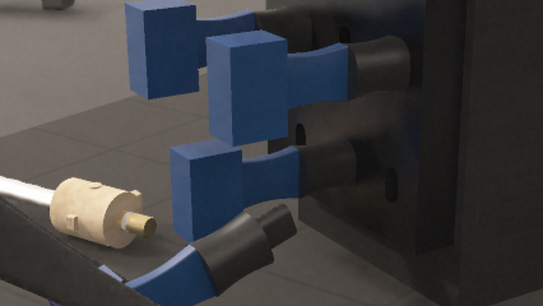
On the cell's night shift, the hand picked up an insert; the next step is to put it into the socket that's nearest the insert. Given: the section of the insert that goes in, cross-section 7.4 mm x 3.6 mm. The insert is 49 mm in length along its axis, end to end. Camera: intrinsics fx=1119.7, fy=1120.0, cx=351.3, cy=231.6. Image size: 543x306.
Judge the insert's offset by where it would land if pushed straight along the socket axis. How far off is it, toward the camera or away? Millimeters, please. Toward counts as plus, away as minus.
+2.1 mm
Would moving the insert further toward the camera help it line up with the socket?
No
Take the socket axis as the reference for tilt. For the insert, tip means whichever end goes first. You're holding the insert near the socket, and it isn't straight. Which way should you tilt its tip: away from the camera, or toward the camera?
away
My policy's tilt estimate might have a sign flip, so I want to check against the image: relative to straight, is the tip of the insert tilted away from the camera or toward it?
The tip is tilted toward the camera.
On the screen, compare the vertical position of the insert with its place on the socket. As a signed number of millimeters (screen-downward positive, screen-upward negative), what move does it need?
-1.7 mm
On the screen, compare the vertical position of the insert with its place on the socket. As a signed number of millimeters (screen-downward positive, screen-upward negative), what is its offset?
+1.7 mm
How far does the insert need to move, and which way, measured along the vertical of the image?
1.7 mm toward the top
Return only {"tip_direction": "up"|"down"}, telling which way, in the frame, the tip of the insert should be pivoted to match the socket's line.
{"tip_direction": "down"}
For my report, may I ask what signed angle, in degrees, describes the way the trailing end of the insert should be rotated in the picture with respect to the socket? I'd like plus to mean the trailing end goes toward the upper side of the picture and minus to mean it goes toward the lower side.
+16°
